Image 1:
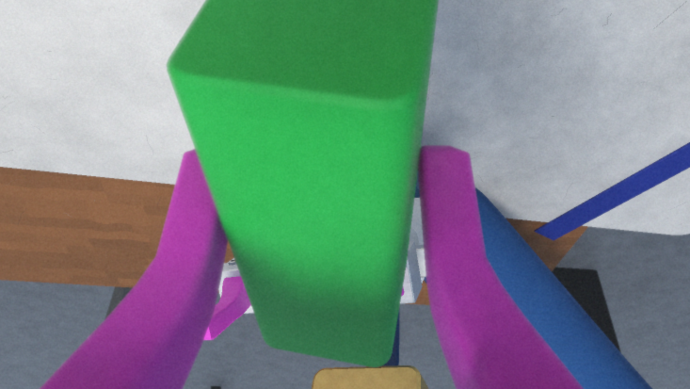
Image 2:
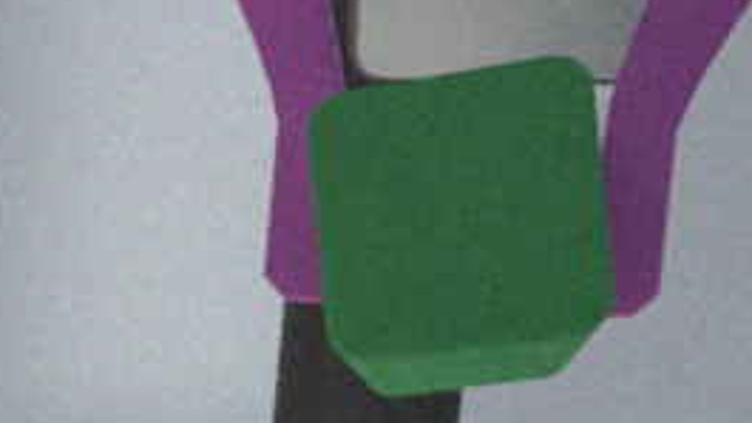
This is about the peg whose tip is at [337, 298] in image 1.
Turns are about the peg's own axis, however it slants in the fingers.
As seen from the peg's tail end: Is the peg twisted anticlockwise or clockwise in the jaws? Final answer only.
Clockwise
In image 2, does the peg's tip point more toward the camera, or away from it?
Toward
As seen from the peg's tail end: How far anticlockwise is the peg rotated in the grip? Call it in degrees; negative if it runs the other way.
-11
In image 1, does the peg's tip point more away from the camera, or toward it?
Away
